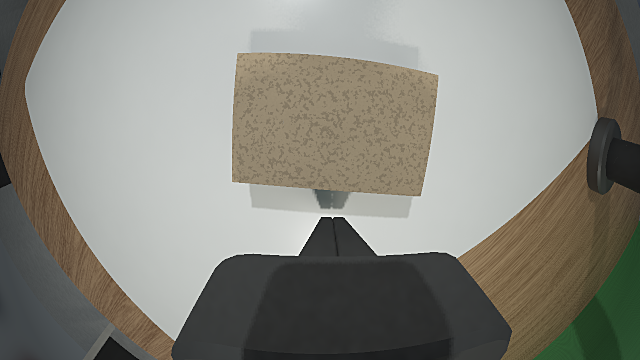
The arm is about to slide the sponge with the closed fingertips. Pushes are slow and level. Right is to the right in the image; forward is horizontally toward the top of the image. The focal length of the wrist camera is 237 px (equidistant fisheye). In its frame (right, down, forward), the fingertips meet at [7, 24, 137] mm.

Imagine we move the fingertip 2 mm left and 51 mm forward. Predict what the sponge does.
It slides along with almost no turn.

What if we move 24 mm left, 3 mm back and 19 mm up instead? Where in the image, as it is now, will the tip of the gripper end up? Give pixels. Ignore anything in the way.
[287, 242]

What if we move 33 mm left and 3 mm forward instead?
[276, 215]

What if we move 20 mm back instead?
[331, 249]
